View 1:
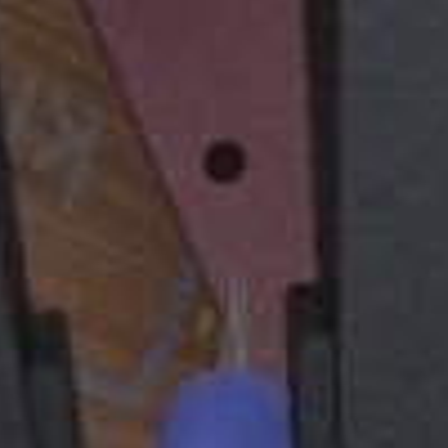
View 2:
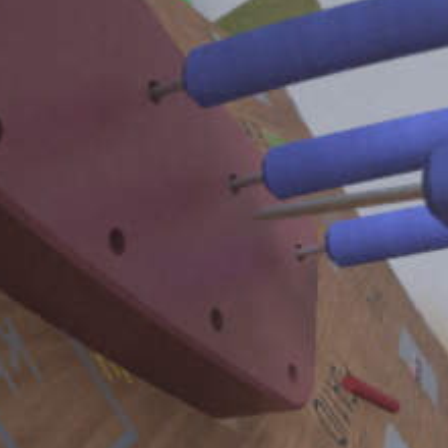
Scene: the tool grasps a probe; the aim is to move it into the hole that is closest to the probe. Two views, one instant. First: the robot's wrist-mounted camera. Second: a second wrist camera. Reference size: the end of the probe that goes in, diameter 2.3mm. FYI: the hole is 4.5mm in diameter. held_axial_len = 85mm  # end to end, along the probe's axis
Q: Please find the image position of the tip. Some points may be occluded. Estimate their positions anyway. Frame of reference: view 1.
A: (238,272)
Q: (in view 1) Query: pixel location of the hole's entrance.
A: (225,162)
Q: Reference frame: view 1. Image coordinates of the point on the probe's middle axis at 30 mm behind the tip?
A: (230,424)
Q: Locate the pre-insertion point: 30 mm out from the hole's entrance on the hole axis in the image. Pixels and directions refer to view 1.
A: (246,275)
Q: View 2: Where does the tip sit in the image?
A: (250,217)
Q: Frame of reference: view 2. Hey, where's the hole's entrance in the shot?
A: (117,241)
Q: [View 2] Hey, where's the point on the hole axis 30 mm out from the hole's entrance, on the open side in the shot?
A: (264,207)
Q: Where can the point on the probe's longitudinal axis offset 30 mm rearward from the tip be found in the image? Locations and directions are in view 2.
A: (431,189)
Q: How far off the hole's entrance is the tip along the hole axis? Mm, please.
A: 27 mm
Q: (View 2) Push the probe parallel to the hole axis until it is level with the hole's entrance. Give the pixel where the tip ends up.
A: (118,247)
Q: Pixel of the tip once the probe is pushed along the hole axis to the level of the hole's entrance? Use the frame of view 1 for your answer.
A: (220,170)
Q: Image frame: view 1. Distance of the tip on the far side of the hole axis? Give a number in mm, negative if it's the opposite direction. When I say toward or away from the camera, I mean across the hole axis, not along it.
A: 1
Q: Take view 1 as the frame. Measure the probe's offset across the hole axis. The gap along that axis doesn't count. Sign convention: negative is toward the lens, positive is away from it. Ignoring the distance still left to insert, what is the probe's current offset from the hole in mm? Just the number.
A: 1
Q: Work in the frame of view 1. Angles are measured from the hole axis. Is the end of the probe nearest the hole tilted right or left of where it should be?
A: right
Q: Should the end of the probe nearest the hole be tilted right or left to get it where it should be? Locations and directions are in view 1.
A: left
